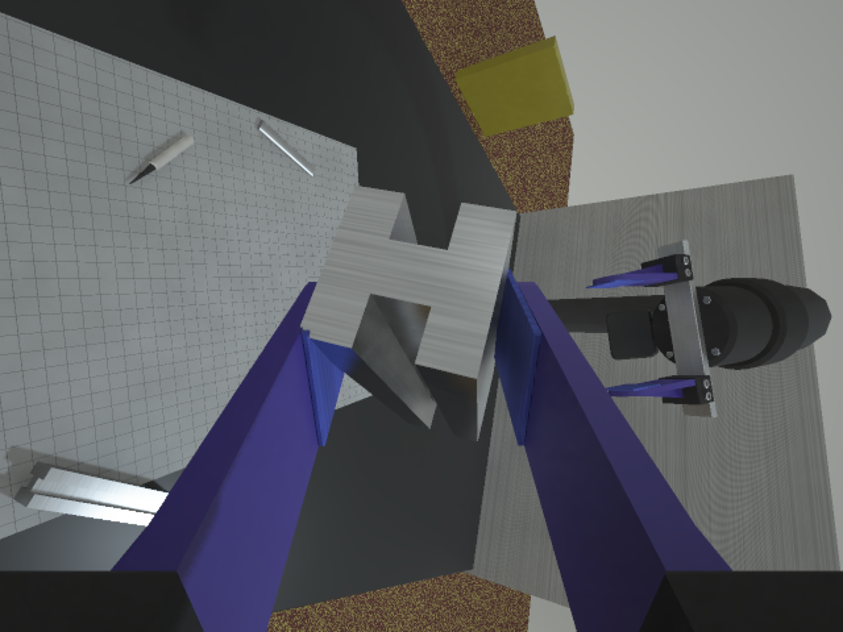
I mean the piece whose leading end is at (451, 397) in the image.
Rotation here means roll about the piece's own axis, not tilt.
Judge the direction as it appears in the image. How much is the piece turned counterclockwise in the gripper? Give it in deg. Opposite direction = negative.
-16
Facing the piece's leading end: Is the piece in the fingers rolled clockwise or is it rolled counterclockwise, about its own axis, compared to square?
counterclockwise
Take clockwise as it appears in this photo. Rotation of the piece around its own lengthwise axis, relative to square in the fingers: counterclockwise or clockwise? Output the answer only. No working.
clockwise
